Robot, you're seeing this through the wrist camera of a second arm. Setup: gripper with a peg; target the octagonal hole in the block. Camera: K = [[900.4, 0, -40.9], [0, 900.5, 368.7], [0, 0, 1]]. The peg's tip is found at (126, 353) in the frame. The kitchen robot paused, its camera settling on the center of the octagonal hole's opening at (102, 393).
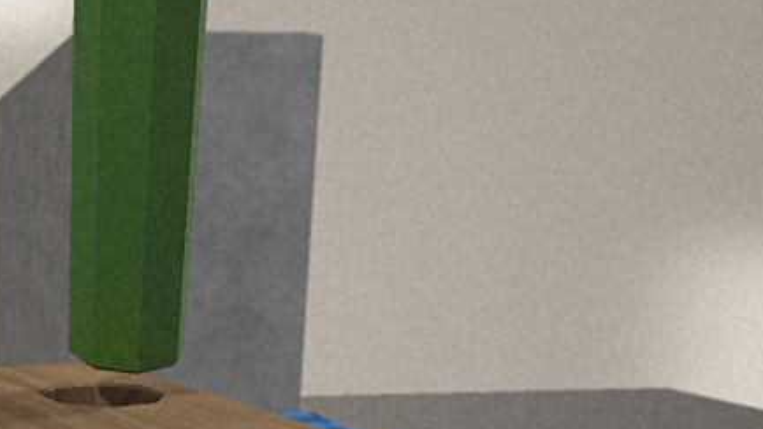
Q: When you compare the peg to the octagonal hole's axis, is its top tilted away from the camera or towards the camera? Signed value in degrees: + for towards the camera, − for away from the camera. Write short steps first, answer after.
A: If it were straight, the peg would be seen about 81° from end-on
It's seen about 68° from end-on
Its top leans 81 - 68 = 13° towards the camera, so its bottom points away from the camera
Final answer: 13
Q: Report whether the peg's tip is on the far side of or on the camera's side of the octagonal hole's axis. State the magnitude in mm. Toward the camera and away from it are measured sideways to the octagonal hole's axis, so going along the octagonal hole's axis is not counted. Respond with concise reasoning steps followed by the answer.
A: Bottom at (126, 353), octagonal hole at (102, 393)
Gap along the axis ≈ 9.6 mm
Pushed straight in, it lands at (125, 393)
Its miss has a component of 0.9 px away from the camera
Scale that way ≈ 0.83 px/mm
Offset = 0.9 / 0.83 = 1.1 mm
Final answer: 1.1 mm to the far side
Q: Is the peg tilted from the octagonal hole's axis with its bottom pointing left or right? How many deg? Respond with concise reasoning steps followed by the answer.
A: Bottom at (126, 353)
50 mm back along its center line: (135, 136)
If it were straight, that would be at (132, 134)
The difference has a component of 1.9 px right
At about 4.64 px/mm, that's 1.9 / 4.64 = 0.4 mm
Its top leans asin(0.4 / 50) = 0° that way
Final answer: 0 degrees
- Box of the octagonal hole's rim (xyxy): [43, 382, 161, 405]
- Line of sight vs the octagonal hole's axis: 79 degrees
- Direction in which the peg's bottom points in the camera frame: [0.03, 0.92, 0.39]
